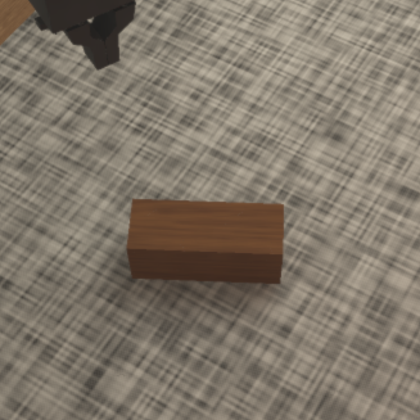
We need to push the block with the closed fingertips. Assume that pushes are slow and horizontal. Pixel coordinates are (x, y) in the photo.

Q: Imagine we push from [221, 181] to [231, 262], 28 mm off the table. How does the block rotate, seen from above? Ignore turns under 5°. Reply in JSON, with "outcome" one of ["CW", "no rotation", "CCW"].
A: {"outcome": "CW"}
